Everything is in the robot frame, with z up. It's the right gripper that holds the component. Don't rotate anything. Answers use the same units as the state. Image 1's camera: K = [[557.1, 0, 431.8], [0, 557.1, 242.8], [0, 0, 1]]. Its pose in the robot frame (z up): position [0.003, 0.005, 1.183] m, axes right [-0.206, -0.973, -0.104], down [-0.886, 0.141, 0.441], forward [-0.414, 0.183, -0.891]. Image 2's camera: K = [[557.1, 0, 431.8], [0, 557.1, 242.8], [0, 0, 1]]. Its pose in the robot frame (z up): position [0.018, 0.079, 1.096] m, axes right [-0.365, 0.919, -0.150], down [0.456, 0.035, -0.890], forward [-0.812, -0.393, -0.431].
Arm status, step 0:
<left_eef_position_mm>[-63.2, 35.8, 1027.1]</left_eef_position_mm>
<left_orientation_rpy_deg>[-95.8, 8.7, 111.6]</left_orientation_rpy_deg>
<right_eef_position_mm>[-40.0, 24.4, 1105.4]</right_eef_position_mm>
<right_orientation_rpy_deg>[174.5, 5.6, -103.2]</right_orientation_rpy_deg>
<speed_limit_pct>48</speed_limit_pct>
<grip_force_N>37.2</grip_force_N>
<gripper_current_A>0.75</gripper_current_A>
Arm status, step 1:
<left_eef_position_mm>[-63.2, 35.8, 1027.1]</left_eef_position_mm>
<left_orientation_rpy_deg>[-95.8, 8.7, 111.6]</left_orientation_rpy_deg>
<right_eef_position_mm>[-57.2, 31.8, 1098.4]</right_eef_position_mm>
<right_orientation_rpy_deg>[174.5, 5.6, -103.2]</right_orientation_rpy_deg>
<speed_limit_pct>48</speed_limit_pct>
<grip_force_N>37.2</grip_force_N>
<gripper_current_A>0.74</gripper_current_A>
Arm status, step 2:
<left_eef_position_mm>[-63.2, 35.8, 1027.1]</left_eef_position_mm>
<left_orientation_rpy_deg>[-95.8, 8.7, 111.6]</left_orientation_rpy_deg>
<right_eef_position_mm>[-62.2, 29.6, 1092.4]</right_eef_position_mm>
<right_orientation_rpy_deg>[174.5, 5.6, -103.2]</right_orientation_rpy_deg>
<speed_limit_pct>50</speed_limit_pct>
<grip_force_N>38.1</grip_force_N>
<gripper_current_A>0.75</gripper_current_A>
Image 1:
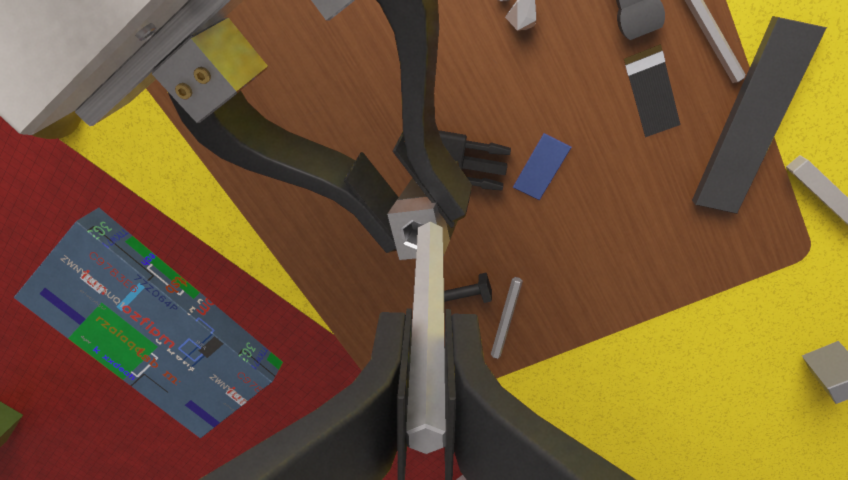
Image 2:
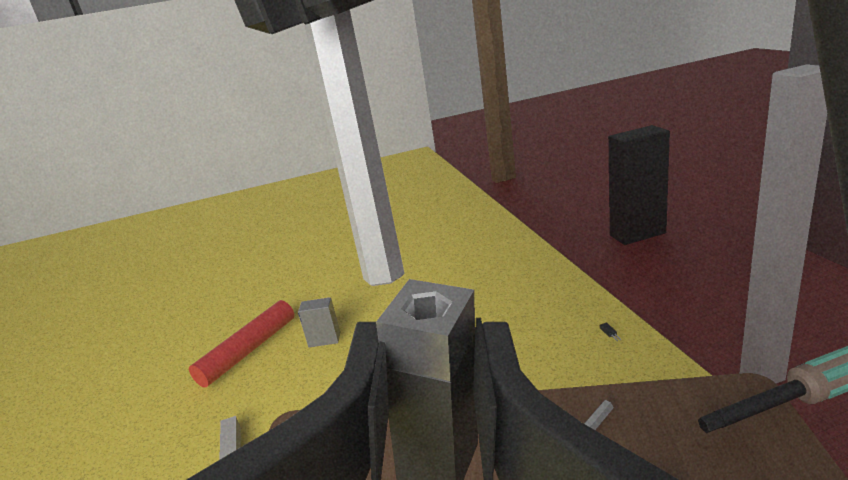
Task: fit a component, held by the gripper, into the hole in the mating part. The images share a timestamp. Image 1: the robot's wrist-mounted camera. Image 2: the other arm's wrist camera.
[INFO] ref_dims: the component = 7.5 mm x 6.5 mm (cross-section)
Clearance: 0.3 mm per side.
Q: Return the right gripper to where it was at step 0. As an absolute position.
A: [-40.0, 24.4, 1105.4]
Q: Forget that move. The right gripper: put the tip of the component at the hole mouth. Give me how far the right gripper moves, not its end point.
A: [-3.1, 5.7, -7.1]
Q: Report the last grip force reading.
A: 38.1 N
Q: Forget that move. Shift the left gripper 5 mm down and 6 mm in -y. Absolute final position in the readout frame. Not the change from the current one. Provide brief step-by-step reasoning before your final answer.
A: Now at [-63.2, 35.8, 1027.1]
Move by [0.0, -6.0, -5.0]
x: -63.2 + 0.0 = -63.2
y: 35.8 - 6.0 = 29.8
z: 1027.1 - 5.0 = 1022.1
Final answer: [-63.2, 29.8, 1022.1]
